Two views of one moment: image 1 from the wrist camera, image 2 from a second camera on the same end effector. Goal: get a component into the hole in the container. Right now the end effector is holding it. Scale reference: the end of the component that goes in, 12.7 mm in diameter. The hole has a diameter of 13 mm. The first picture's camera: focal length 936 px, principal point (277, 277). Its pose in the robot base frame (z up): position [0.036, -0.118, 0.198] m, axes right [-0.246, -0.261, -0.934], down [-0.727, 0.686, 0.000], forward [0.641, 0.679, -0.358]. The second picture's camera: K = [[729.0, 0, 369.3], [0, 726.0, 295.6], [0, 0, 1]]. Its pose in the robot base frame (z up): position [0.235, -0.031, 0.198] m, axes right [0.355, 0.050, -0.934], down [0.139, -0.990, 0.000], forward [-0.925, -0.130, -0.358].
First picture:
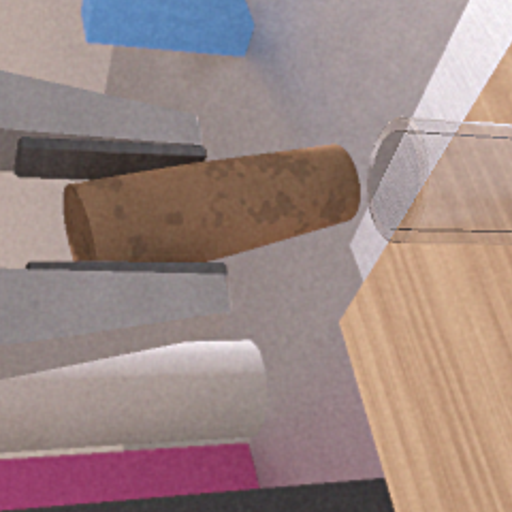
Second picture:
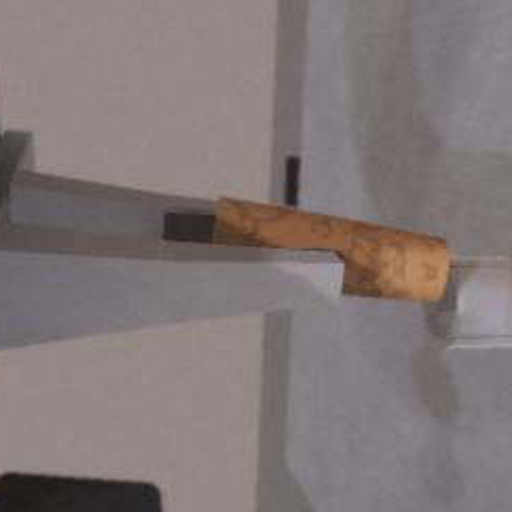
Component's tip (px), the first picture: (339, 183)
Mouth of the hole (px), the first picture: (394, 180)
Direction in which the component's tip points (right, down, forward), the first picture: [0.88, -0.22, 0.41]
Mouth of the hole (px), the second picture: (439, 302)
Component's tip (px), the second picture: (439, 270)
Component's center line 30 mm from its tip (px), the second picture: (258, 244)
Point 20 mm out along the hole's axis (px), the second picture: (332, 302)
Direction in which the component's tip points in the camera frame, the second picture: [0.98, 0.13, 0.17]
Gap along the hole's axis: 4 mm
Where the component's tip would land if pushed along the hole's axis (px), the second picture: (458, 271)
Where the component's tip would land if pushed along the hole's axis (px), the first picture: (363, 183)
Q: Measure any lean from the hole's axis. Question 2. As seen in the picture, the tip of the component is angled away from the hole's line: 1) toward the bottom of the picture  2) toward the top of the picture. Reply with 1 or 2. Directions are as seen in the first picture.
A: 2
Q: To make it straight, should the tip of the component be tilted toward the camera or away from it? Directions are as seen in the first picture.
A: The tip should be tilted 5° toward the camera.
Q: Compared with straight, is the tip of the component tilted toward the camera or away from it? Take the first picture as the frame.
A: The tip is tilted 5° away from the camera.
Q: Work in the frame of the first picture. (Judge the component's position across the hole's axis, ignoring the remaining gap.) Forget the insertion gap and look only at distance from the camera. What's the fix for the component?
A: Move it toward the camera.
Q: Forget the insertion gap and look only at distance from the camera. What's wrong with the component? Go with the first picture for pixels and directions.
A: Too far from the camera.
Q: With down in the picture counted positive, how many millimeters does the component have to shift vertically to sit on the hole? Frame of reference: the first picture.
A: -1 mm
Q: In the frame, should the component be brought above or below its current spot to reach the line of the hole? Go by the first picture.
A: Above
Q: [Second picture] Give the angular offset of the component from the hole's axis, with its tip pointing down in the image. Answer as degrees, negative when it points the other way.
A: 8
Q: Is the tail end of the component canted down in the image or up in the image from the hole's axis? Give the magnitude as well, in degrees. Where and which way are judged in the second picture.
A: Up, 8°
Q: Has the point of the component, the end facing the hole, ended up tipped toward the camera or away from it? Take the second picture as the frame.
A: Toward the camera
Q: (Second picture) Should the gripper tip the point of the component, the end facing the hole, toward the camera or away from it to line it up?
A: Away from it
